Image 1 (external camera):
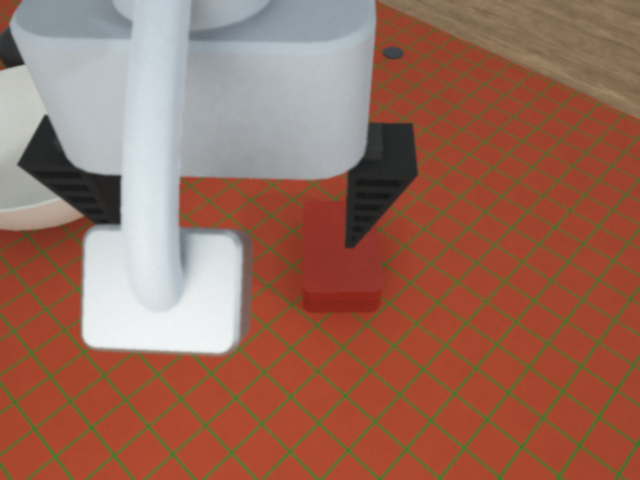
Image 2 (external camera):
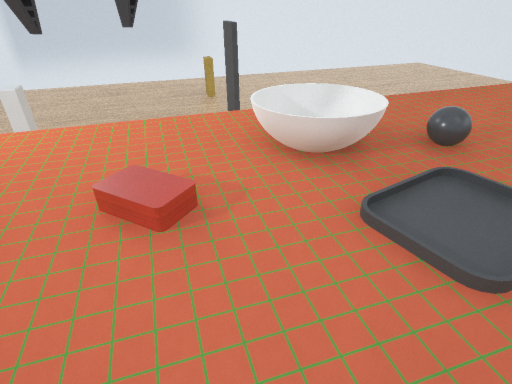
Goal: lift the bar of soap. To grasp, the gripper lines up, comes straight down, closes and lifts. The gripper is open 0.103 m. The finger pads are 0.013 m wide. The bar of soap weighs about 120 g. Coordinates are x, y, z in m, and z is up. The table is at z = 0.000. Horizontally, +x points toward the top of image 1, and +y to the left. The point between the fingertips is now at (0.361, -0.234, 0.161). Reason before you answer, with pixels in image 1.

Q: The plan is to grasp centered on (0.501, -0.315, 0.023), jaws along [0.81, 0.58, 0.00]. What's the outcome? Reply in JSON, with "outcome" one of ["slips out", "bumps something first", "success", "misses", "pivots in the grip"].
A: Open fingertips: (333, 177) and (412, 253)
Their height above the table: 0.023 m
Way in: clear.
The fingers overlap it by 0.004 m from their tips.
They meet a corner or a slope.
That's too steep for friction to hold.
Answer: {"outcome": "slips out"}
